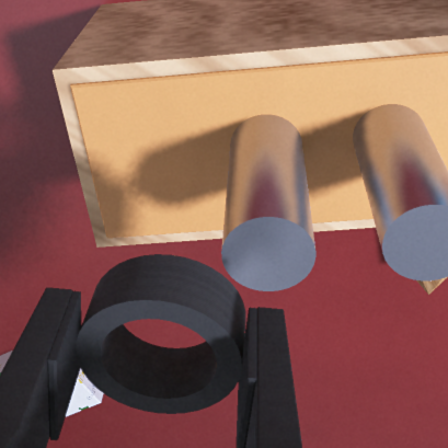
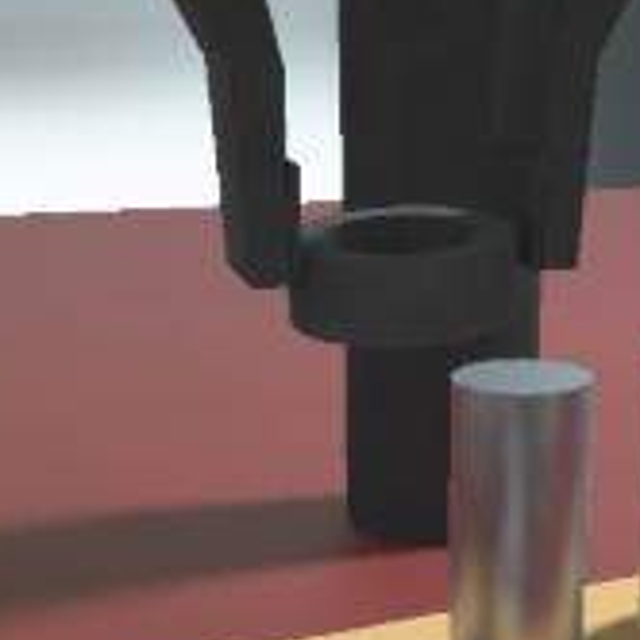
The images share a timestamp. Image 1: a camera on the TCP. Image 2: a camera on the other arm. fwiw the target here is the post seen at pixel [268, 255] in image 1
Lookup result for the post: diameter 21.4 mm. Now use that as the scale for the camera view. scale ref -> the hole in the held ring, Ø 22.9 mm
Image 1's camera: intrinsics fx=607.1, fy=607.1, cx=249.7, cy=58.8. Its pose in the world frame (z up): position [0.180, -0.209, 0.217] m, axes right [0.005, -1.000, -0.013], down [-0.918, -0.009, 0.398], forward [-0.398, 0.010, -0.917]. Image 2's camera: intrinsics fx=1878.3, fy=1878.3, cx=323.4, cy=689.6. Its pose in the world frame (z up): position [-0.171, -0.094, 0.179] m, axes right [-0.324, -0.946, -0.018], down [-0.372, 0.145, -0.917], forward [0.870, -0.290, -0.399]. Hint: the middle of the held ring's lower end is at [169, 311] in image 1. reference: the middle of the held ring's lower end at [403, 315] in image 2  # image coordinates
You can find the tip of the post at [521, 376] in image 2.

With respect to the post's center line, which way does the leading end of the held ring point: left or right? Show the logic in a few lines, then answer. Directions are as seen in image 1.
Leading end at [169, 311]
10 mm back along its center line: [160, 352]
If it were straight, that would be at [162, 350]
The difference has a component of 2.3 px left
At about 5.08 px/mm, that's 2.3 / 5.08 = 0.5 mm
Its tail end leans asin(0.5 / 10) = 3° that way, so its leading end points right
Answer: Right

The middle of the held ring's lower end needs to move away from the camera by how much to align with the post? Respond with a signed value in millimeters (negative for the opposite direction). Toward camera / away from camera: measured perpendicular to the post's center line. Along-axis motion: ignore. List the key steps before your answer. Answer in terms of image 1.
Image 1: leading end at [169, 311], post at [268, 255]
Image 2: leading end at [403, 315], post at [521, 376]
Let g be the gap along the axis, d the offset away from image 1's camera, and s the offset to the right in image 1
s ≈ -20.7 mm
In image 1 it looks 11.0 mm out along the axis: 0.66 g + 0.75 d + 0.08 s = 11.0
In image 2 it looks 8.5 mm out along the axis: 0.97 g - 0.23 d + 0.08 s = 8.5
Solving: g = 12.0 mm, d = 6.3 mm
Answer: -6.3

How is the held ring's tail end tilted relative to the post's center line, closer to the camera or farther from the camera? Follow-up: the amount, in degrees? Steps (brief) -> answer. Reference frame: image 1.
If it were straight, the held ring would be seen about 47° from end-on
It's seen about 50° from end-on
Its tail end leans 50 - 47 = 3° farther from the camera, so its leading end points closer to the camera
Answer: Farther, 3°
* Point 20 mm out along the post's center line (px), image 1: [270, 325]
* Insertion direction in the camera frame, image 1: [0.01, -0.40, 0.92]
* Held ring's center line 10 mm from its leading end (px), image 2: [400, 246]
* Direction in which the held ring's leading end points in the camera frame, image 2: [0.05, 0.89, 0.46]
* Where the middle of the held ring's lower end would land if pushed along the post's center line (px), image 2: [403, 397]
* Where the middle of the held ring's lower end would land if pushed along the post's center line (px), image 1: [176, 270]

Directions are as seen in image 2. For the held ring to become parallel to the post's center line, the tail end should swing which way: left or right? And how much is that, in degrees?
Right, 1°
